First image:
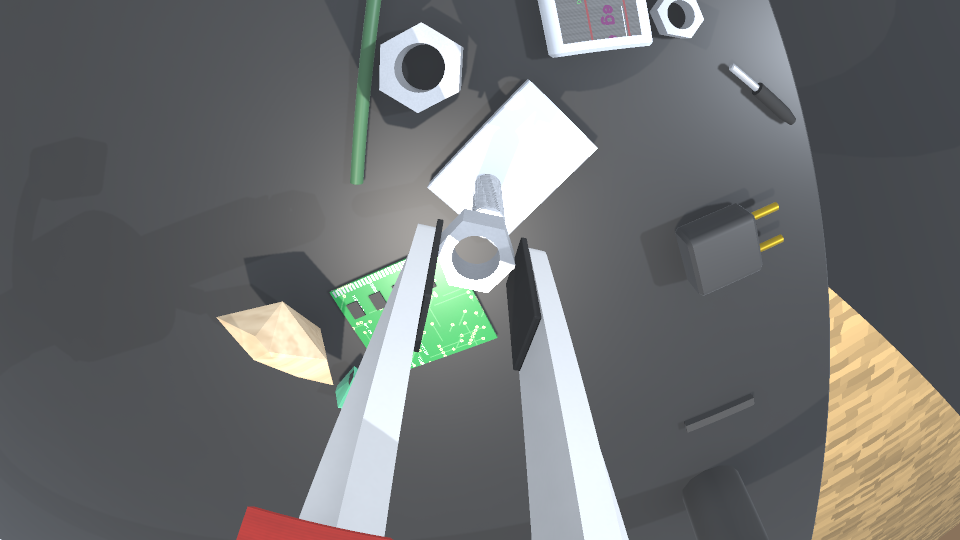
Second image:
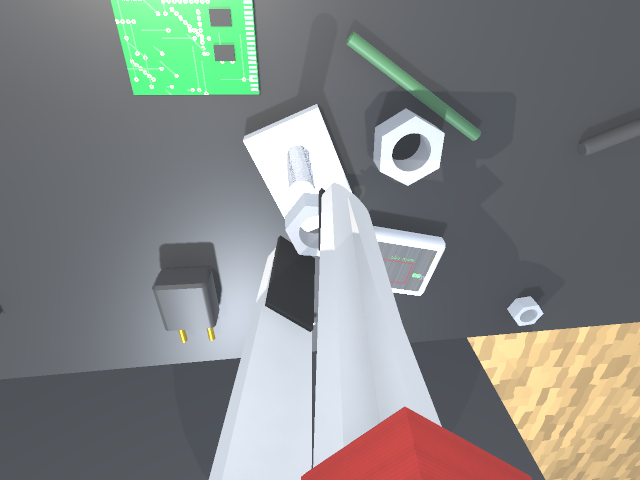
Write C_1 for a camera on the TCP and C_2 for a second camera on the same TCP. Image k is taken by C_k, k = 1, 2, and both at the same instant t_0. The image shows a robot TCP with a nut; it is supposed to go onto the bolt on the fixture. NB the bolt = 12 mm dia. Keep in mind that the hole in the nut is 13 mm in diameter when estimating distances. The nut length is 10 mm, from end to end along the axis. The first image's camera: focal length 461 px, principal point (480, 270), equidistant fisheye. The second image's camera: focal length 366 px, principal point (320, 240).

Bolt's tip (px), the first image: (487, 223)
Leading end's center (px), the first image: (476, 243)
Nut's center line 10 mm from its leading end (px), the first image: (475, 257)
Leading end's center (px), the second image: (315, 217)
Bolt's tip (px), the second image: (301, 193)
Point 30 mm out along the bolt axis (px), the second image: (305, 230)
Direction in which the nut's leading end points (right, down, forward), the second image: [-0.08, -0.53, 0.84]
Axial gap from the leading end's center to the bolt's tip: 25 mm
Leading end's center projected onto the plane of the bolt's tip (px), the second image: (311, 189)
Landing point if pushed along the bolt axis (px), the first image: (478, 215)
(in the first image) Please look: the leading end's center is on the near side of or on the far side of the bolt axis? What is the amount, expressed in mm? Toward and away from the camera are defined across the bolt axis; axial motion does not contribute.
Near side, 3 mm
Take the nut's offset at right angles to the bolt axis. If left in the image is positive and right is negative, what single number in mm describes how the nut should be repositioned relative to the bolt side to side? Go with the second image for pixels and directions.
+4 mm
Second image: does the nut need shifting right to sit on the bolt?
no
